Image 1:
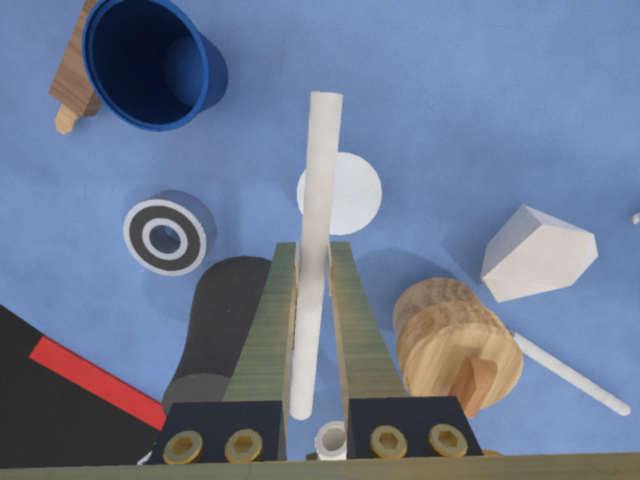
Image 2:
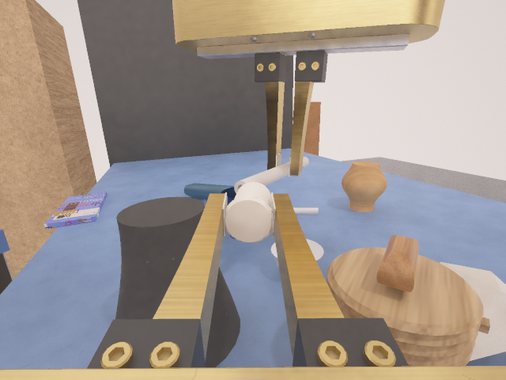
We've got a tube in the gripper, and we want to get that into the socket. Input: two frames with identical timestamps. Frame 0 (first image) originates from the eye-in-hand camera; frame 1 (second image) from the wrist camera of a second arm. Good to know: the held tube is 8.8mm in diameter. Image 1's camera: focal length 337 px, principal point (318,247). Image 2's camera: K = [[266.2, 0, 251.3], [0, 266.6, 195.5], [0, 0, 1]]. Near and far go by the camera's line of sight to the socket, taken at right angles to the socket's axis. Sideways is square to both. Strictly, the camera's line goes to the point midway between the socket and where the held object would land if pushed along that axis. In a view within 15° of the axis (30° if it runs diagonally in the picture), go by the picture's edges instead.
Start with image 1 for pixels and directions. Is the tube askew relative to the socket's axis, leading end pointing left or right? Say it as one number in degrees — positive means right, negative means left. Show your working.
Leading end at (300,410)
50 mm back along its center line: (309,302)
If it were straight, that would be at (253,313)
The difference has a component of 55.6 px right
At about 2.96 px/mm, that's 55.6 / 2.96 = 18.8 mm
Its rear end leans asin(18.8 / 50) = 22° that way, so its leading end points left
So: -22
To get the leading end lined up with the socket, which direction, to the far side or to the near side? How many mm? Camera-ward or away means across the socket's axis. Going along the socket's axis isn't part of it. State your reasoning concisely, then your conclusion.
Image 1: leading end at (300,410), socket at (333,438)
Image 2: leading end at (241,188), socket at (253,198)
Let g be the gap along the axis, d the offset away from image 1's camera, and s the offset to the right in image 1
s ≈ -7.1 mm
In image 1 it looks 14.4 mm out along the axis: 0.61 g + 0.79 d + 0.03 s = 14.4
In image 2 it looks 3.5 mm out along the axis: 0.36 g - 0.92 d - 0.15 s = 3.5
Solving: g = 18.2 mm, d = 4.5 mm
So: near side, 4.5 mm
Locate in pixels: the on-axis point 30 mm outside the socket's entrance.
(311,388)
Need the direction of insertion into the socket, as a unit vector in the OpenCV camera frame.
[0.30, 0.86, 0.41]
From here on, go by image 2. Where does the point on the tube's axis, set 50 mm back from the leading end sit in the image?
(276,173)
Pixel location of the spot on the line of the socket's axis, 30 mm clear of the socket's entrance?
(258,180)
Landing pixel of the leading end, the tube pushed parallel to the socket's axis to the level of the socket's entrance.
(236,200)
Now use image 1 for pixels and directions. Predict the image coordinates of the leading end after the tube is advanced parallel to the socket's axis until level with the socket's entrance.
(314,438)
